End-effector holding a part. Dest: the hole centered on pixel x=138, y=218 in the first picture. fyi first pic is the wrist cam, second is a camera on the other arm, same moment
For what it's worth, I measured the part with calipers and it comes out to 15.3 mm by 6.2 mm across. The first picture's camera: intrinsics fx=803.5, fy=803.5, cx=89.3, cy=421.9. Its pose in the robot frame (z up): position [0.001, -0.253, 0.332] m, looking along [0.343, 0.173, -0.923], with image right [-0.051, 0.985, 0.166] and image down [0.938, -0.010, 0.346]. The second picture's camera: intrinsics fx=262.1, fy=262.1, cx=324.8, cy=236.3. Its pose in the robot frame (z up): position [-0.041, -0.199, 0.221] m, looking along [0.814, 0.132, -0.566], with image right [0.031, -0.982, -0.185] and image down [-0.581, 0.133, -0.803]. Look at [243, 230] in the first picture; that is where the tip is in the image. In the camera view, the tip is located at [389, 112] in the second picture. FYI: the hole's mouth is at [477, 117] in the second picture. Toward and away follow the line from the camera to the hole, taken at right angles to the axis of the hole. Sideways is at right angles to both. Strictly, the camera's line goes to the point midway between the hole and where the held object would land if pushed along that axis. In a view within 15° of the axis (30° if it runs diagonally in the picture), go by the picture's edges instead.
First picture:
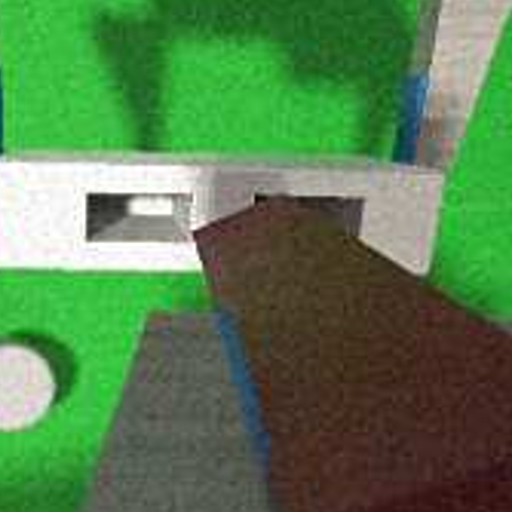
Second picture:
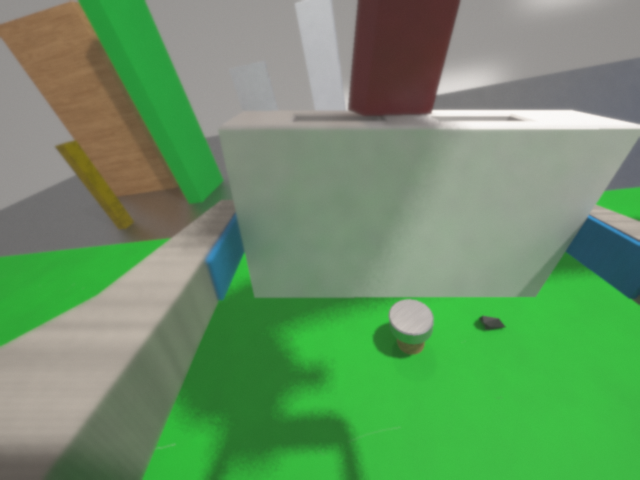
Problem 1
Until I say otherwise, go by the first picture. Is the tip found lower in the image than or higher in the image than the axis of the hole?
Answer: Lower

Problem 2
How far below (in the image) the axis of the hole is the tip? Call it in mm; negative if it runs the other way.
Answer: 1.7
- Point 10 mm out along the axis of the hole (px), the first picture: [140, 227]
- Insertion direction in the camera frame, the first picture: [0.02, -0.36, 0.93]

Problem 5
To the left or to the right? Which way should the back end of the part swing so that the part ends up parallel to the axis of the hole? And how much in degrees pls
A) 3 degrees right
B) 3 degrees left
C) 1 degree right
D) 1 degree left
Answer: A

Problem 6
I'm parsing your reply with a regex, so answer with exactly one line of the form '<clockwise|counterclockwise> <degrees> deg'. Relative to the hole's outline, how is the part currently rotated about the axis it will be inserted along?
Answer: counterclockwise 24 deg

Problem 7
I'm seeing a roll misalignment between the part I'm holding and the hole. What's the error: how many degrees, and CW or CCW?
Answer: 24° CCW

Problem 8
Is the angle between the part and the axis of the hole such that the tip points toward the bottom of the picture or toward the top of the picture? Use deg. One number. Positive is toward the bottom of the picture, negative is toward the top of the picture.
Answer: 0
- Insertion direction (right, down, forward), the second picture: [0.00, 0.83, 0.56]
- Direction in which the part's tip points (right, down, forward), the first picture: [0.07, -0.36, 0.93]
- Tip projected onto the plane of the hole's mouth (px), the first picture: [242, 229]
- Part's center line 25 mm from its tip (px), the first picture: [263, 257]
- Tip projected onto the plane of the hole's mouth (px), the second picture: [389, 115]
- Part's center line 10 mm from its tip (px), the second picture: [401, 48]

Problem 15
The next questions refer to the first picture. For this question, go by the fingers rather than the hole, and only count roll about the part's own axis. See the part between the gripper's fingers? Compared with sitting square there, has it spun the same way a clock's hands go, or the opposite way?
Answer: It has spun the opposite way to a clock's hands, by 24°.

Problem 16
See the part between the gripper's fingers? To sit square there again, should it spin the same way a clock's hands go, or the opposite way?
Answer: It should spin the same way as a clock's hands, by 24°.
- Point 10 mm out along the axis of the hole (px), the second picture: [497, 52]
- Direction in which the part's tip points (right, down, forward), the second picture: [-0.05, 0.83, 0.56]
